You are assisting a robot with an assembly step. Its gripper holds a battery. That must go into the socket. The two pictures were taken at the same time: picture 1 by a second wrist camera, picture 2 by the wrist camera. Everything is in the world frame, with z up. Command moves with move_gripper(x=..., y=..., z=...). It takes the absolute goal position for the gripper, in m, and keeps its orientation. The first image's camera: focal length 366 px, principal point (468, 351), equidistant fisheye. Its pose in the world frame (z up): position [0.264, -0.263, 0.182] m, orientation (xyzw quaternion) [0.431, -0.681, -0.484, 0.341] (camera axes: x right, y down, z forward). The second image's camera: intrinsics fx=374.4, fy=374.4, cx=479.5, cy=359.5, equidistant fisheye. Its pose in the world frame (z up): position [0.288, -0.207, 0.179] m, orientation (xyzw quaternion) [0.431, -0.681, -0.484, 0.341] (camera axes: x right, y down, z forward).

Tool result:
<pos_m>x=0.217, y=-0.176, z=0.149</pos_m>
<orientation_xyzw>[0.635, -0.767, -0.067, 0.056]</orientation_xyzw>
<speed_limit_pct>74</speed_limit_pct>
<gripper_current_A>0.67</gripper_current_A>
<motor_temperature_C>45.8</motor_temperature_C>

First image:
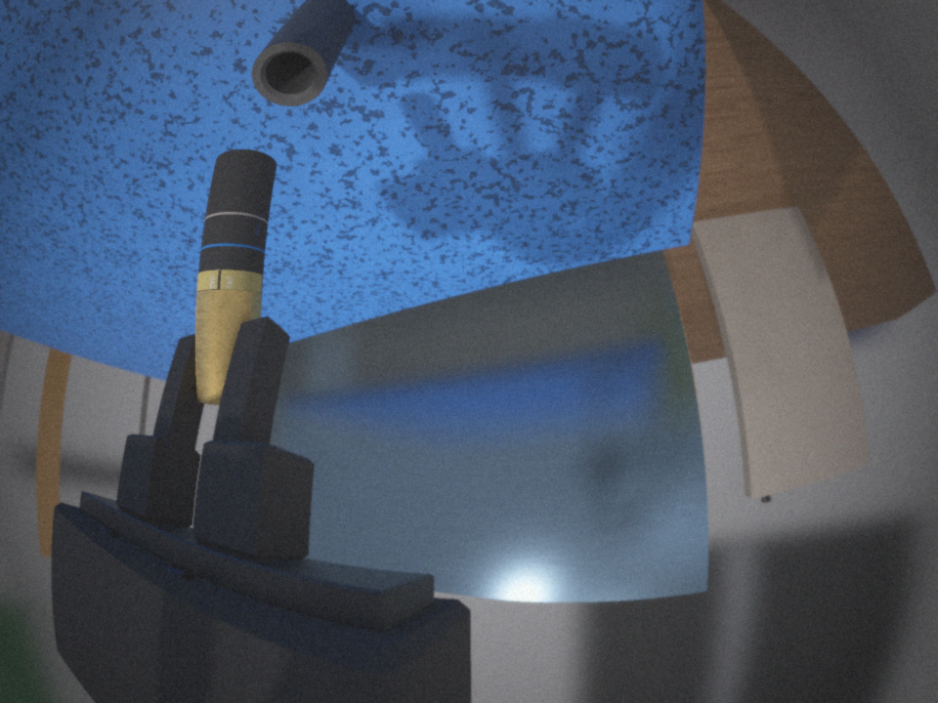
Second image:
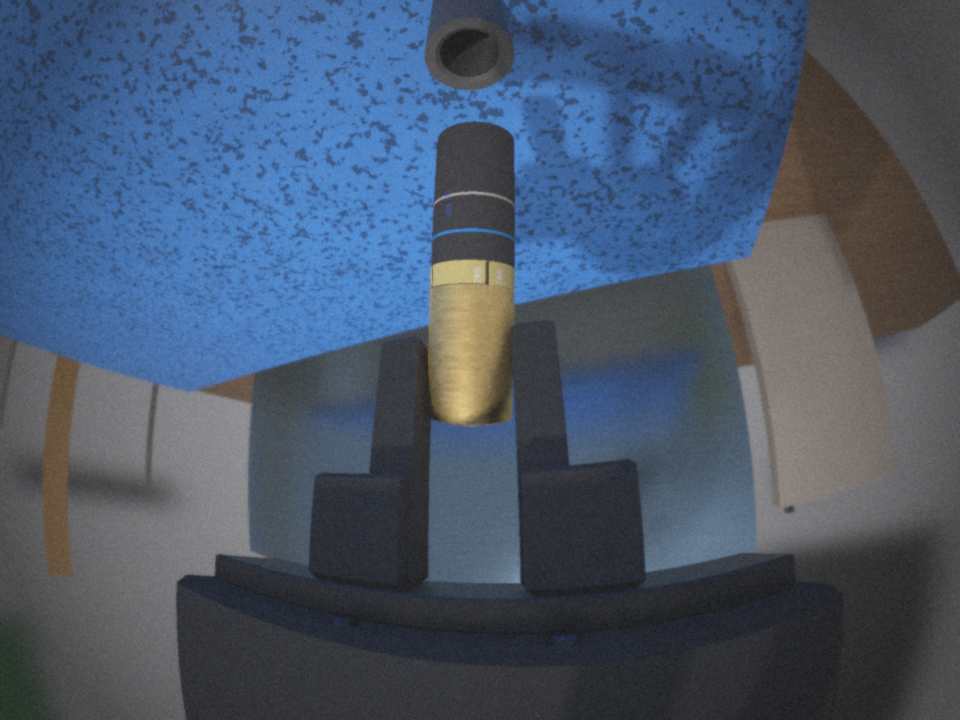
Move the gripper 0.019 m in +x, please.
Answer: move_gripper(x=0.236, y=-0.176, z=0.149)
